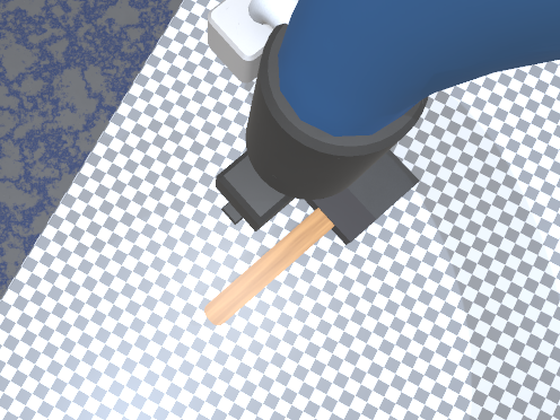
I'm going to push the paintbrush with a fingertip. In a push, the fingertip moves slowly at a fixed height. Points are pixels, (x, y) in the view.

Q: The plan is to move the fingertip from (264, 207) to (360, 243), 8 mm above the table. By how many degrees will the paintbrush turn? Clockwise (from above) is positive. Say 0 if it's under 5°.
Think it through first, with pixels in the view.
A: In the view, it goes mostly right.
The center of mass is at (324, 218).
The push's line passes below the center of mass.
Pushing right, below the center of mass, turns it counterclockwise.
Answer: -28
